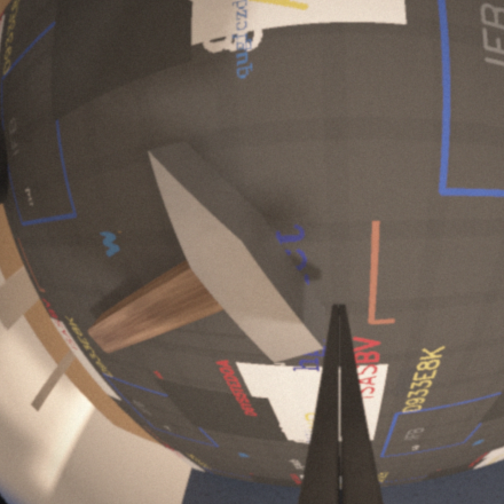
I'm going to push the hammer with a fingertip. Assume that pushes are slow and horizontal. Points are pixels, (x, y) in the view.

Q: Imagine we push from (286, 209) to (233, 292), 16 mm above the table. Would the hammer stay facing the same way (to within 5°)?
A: Yes.
